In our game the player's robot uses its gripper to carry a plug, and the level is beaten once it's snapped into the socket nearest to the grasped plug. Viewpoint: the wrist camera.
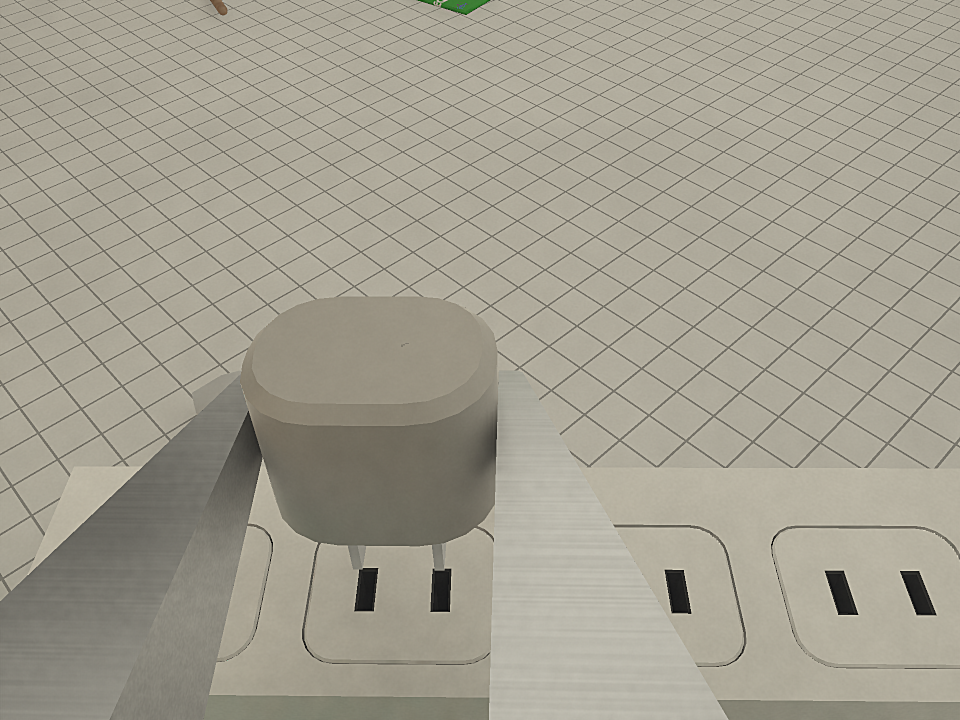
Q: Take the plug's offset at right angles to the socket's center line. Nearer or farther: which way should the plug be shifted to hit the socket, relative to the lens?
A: Farther
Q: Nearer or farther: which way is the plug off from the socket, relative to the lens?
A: Nearer
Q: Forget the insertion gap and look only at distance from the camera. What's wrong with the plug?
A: Too close to the camera.
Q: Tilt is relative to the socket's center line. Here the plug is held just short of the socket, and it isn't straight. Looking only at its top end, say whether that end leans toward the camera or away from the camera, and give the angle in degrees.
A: Away from the camera, 4°
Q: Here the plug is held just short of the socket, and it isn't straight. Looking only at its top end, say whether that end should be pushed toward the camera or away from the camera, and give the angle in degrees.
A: Toward the camera, 4°
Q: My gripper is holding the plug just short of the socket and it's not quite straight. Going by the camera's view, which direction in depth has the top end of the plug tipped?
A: Away from the camera
